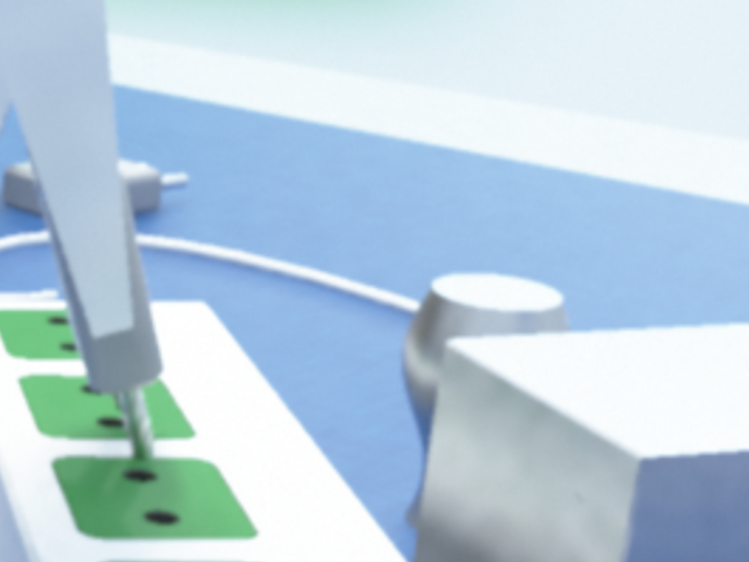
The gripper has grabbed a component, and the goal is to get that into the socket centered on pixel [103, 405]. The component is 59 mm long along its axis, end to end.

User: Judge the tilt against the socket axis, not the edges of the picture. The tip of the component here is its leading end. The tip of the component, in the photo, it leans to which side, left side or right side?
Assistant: right

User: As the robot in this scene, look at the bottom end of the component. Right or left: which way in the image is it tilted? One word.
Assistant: right

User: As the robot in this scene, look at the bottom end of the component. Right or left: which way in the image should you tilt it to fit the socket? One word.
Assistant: left

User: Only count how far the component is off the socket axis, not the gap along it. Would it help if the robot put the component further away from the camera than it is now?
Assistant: Yes

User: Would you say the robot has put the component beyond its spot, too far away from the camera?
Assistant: No

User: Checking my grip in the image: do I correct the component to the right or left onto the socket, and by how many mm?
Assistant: Left, 6.5 mm

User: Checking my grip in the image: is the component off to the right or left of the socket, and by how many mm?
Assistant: Right, 6.5 mm

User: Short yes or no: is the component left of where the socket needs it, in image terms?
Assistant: No

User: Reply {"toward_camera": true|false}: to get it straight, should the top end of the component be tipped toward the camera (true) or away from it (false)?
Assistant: {"toward_camera": false}
